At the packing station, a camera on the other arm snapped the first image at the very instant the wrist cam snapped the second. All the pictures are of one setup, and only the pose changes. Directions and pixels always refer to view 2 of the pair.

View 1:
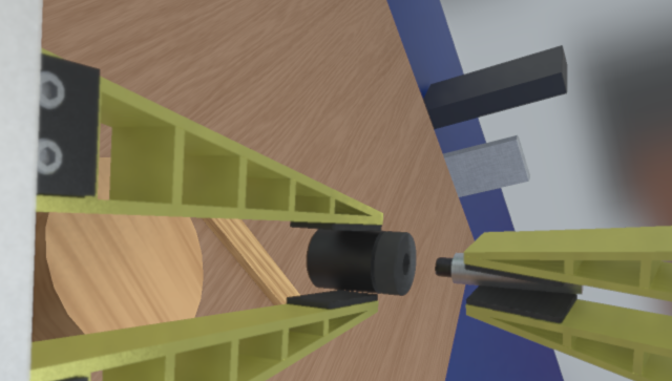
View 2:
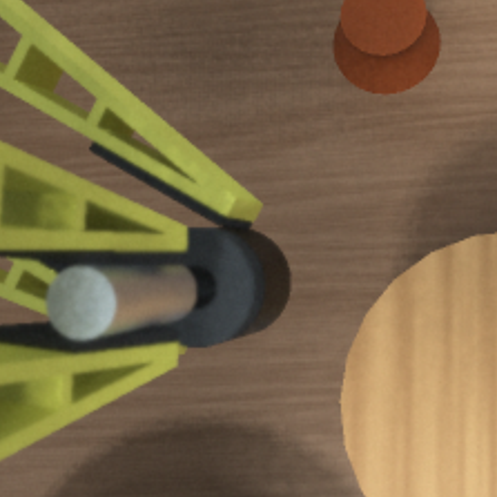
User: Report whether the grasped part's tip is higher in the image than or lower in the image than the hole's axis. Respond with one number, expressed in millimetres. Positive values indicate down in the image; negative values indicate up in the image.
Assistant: 0
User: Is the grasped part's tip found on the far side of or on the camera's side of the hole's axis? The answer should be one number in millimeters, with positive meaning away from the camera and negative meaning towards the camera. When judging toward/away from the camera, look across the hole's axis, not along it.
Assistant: 0
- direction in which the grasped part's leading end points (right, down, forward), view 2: [0.25, -0.01, 0.97]

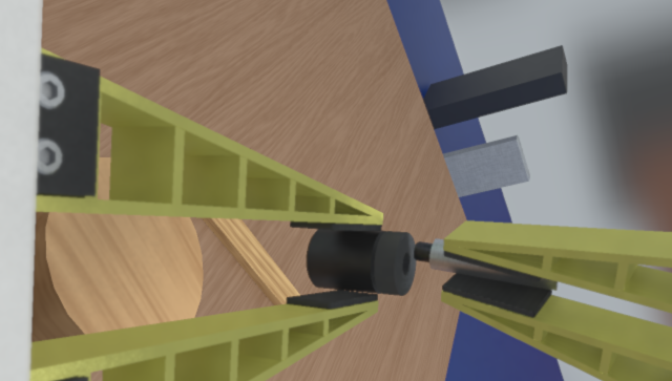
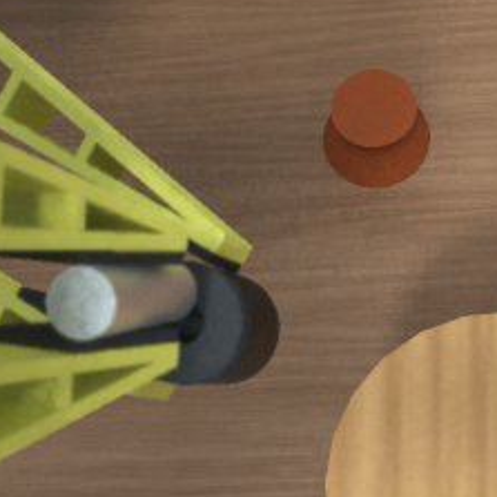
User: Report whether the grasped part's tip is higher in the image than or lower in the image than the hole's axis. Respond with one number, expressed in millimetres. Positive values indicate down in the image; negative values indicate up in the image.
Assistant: -4
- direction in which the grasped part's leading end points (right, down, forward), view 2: [0.25, -0.01, 0.97]

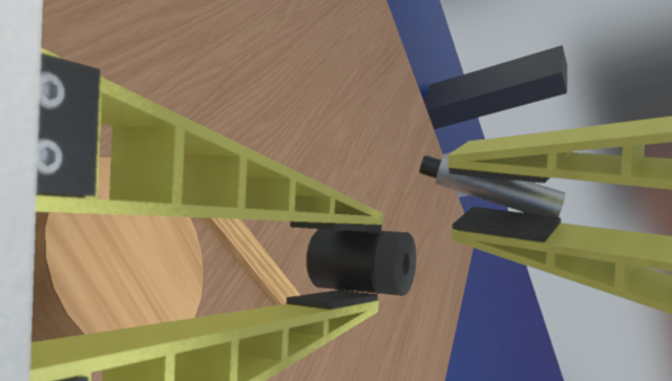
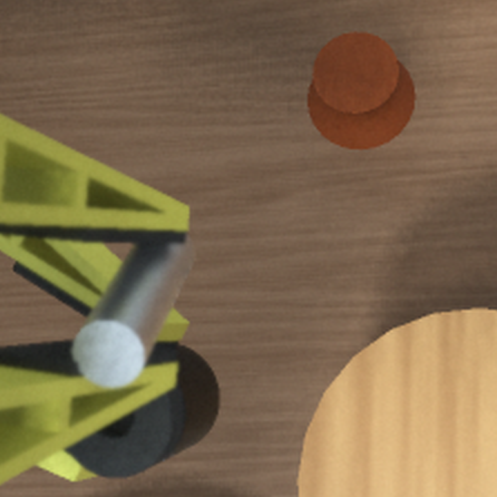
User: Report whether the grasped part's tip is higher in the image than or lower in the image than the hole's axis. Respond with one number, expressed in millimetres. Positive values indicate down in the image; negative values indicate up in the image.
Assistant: -22
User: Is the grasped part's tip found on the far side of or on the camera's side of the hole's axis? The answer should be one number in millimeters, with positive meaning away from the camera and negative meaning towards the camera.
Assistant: -14
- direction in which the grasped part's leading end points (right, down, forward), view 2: [0.15, -0.34, 0.93]

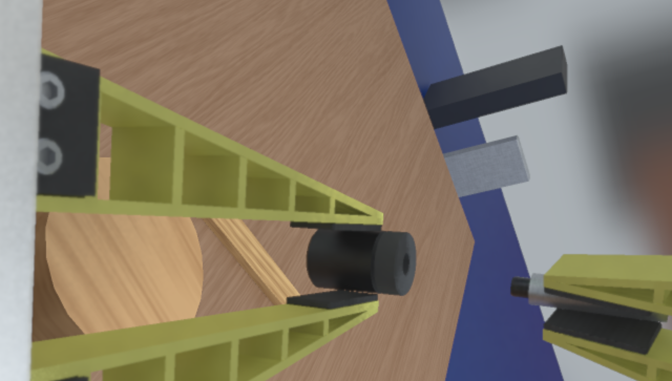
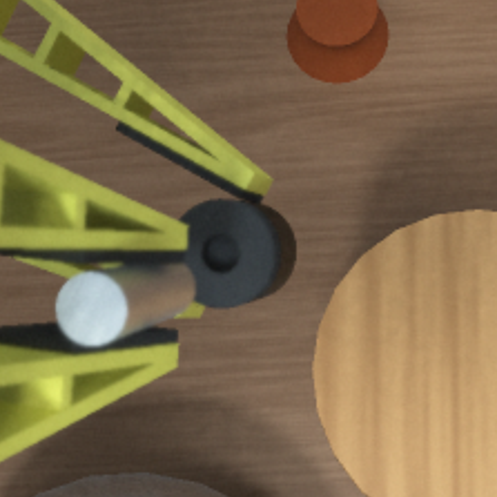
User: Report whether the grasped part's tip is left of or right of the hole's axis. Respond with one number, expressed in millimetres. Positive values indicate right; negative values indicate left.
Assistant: -1
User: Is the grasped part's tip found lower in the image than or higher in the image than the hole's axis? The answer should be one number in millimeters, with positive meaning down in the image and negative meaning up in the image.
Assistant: 3
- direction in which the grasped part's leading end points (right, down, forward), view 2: [0.21, -0.04, 0.98]

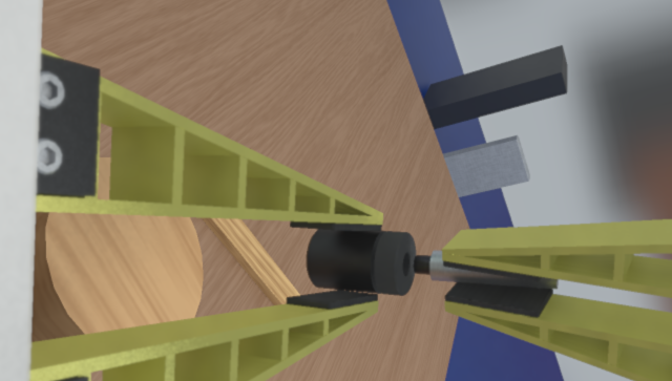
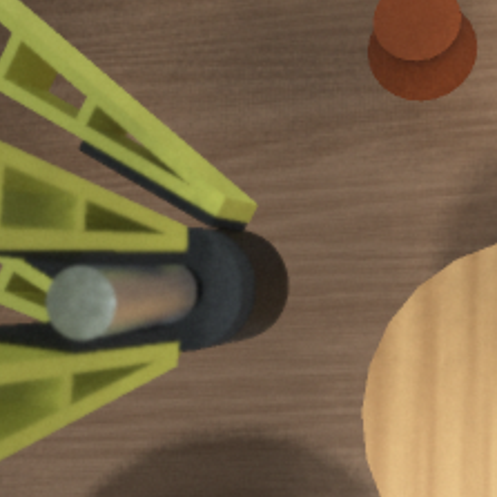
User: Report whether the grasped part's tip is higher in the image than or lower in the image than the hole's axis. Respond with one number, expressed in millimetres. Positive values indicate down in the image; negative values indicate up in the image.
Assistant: 0
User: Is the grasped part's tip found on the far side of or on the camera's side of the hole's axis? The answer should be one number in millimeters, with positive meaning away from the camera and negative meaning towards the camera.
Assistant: 0
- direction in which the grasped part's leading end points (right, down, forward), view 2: [0.25, -0.01, 0.97]
